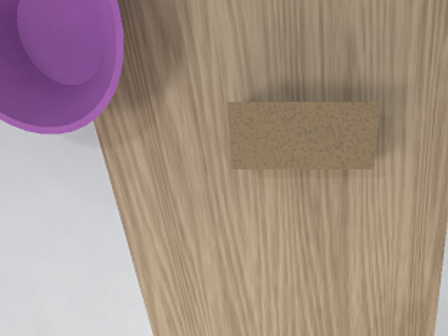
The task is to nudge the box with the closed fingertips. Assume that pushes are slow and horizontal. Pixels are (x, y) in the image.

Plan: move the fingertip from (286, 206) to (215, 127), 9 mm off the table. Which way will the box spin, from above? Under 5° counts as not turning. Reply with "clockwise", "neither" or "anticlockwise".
clockwise
